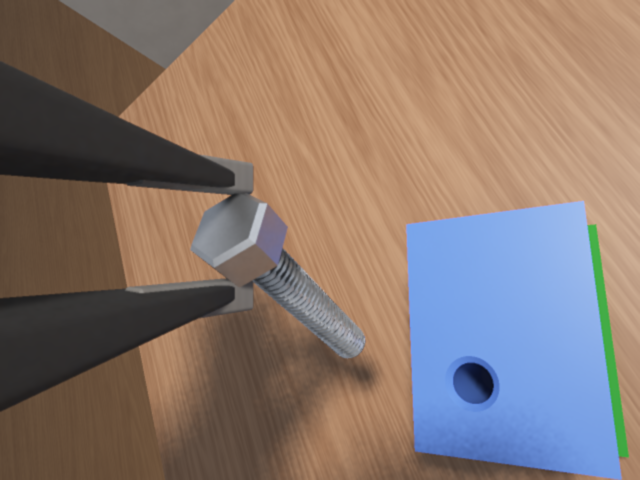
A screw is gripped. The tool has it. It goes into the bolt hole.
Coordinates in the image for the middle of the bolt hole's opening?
[471, 383]
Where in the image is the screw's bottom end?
[350, 343]
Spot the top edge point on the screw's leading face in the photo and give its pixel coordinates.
[350, 327]
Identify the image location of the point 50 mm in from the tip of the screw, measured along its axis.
[280, 277]
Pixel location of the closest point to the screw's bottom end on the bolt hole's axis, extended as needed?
[467, 384]
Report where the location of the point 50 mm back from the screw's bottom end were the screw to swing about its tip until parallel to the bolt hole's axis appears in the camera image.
[262, 342]
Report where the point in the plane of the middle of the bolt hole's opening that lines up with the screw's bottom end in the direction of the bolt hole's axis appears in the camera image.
[357, 343]
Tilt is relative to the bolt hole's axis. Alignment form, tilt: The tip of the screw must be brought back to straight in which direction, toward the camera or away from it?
The tip must be brought back 6.1° toward the camera.
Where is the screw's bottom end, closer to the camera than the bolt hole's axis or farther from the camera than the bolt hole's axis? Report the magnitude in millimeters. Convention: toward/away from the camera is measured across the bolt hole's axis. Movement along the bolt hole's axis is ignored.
Farther, 38 mm
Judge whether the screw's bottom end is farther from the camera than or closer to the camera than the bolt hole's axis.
Farther
